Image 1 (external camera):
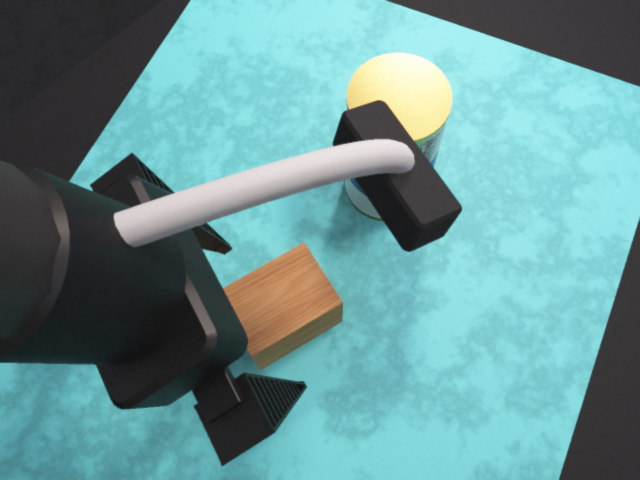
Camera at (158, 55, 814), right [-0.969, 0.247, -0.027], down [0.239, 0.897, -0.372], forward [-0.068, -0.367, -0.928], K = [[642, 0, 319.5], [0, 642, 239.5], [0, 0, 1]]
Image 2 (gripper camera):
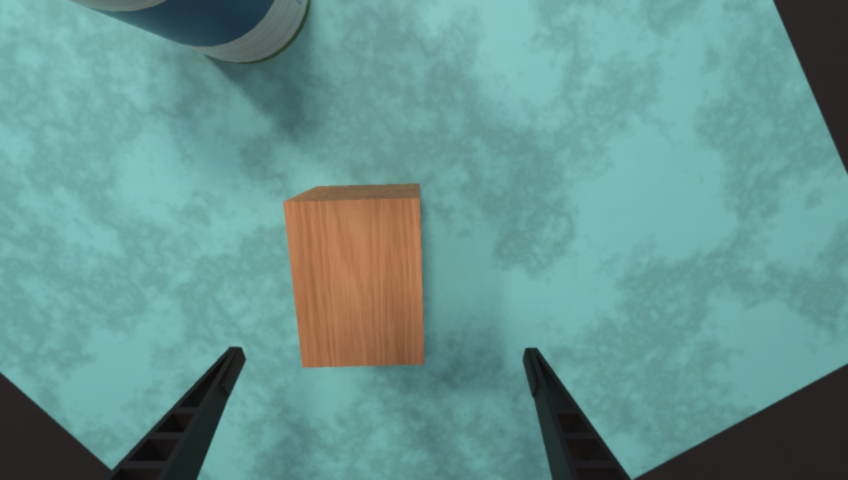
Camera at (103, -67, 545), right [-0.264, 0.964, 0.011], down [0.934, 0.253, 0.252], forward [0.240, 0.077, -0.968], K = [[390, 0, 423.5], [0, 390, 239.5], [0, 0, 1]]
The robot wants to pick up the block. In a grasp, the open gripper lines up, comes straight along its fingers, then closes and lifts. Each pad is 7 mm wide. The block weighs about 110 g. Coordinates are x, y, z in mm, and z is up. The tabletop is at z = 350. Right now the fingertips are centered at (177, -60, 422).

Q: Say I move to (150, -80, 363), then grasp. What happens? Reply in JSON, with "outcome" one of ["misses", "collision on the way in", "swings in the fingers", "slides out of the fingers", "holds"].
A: {"outcome": "holds"}

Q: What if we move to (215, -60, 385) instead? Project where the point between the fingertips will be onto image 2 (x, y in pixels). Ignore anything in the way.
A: (372, 380)

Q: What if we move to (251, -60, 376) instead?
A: (357, 430)

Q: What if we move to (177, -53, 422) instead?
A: (403, 357)

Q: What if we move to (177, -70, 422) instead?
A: (354, 346)

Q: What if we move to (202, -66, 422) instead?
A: (350, 407)

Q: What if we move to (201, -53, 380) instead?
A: (394, 352)

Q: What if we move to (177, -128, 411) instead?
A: (204, 294)
